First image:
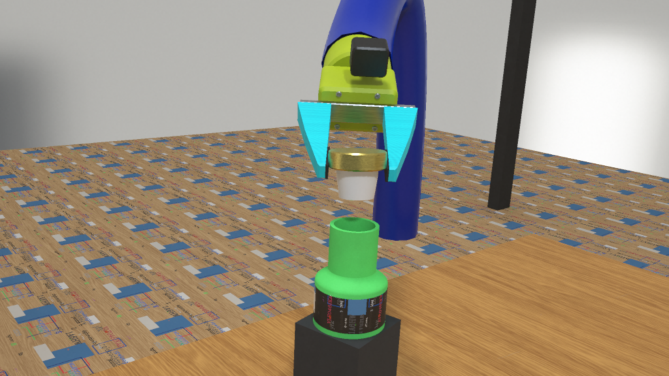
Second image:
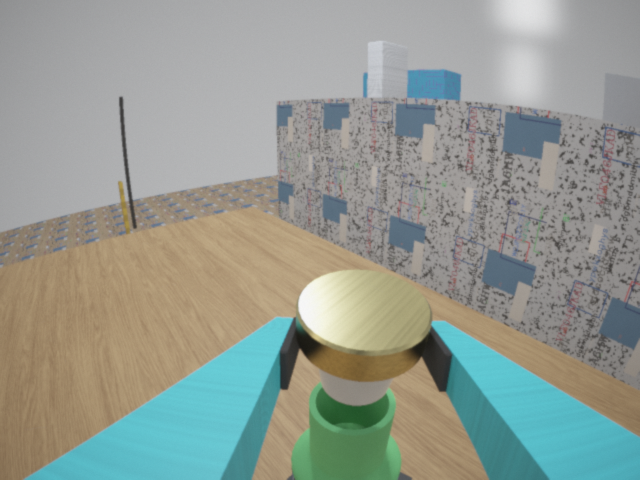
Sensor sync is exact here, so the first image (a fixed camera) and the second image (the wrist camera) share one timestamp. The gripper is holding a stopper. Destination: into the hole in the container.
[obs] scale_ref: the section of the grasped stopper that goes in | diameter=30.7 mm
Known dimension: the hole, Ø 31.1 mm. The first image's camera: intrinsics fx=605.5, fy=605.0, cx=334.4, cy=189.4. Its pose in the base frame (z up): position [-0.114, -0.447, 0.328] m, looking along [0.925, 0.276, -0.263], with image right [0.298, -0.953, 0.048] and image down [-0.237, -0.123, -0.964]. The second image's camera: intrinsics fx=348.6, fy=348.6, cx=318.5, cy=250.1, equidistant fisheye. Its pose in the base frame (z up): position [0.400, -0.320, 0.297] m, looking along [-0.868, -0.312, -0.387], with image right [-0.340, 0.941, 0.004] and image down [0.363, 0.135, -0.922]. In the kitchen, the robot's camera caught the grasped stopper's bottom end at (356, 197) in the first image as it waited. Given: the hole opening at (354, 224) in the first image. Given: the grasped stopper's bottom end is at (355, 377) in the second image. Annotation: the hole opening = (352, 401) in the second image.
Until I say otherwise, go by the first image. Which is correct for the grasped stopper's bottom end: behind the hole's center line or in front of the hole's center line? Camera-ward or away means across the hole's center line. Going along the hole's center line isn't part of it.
Behind
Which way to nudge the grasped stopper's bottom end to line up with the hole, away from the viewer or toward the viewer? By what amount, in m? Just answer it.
0.0059 m toward
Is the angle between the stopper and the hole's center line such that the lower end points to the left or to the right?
Right
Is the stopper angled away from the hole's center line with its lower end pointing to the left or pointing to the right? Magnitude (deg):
2 degrees right
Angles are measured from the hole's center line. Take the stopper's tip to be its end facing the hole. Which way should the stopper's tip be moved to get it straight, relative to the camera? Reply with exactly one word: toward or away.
away
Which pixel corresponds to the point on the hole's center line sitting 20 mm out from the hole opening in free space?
(356, 198)
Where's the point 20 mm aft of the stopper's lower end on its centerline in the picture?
(357, 170)
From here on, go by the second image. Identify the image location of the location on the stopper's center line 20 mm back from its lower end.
(360, 339)
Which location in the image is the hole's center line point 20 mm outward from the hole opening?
(355, 366)
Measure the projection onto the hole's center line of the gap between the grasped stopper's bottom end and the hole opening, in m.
0.0196
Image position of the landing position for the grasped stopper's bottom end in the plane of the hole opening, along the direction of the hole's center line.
(352, 411)
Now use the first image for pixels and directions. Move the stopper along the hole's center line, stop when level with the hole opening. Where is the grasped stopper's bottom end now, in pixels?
(354, 222)
